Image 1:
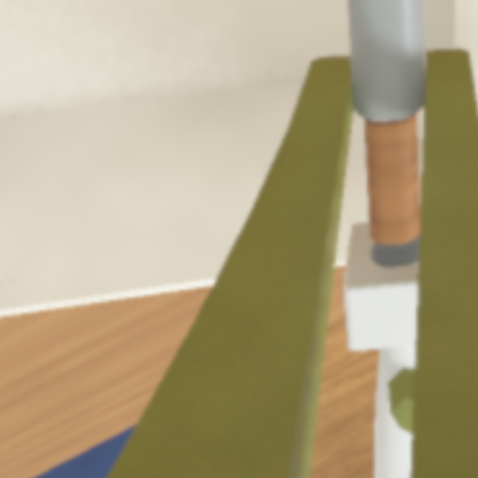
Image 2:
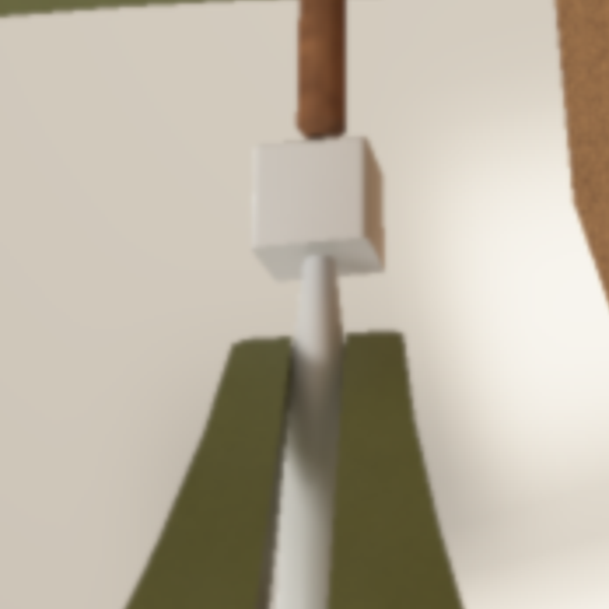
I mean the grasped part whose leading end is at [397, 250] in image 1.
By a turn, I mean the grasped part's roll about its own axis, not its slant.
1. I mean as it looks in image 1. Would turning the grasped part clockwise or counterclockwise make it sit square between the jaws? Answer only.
counterclockwise
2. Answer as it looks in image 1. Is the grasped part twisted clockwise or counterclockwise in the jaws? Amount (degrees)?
clockwise, 7°
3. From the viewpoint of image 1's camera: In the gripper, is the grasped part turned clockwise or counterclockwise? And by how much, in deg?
clockwise, 7°
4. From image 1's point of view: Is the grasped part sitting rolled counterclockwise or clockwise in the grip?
clockwise
